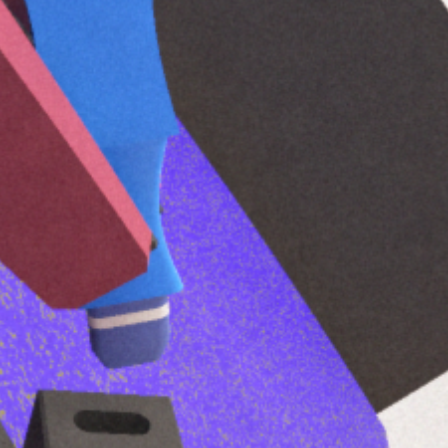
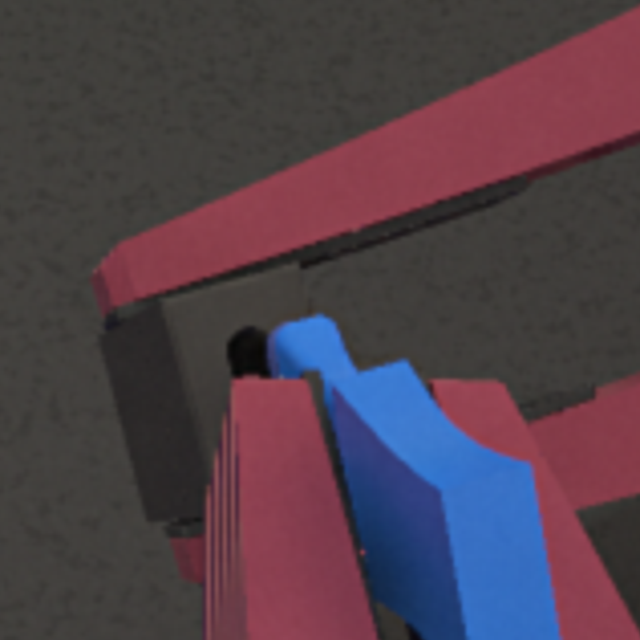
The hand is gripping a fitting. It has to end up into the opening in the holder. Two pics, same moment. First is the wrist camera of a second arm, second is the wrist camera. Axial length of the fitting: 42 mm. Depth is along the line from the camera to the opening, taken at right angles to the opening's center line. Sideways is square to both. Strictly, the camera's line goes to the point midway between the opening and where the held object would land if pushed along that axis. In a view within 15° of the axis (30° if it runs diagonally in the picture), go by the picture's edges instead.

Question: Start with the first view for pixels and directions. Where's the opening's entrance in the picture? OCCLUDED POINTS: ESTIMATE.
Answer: [112, 422]

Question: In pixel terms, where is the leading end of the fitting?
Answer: [132, 359]

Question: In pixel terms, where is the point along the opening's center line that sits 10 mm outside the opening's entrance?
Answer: [136, 344]

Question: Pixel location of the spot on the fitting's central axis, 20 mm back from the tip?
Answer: [111, 167]

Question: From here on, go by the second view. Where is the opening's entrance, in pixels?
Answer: [261, 387]

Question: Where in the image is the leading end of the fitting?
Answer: [291, 376]

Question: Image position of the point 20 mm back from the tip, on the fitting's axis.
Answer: [375, 465]

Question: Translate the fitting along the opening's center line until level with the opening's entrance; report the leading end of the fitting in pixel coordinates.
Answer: [258, 387]

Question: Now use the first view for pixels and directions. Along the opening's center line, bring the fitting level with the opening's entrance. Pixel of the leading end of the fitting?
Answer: [112, 421]

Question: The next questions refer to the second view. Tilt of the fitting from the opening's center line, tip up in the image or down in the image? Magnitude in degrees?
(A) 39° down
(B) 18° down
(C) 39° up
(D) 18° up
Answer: D

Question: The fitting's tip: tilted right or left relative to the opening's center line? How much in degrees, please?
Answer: 2° right

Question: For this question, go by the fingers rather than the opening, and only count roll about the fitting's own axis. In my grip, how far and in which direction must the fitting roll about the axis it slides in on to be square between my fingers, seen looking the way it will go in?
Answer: 16° clockwise

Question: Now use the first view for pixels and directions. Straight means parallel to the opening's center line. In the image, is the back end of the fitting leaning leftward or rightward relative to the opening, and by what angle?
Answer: Leftward, 18°

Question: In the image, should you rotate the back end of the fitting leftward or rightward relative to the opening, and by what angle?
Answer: Rightward, 18°
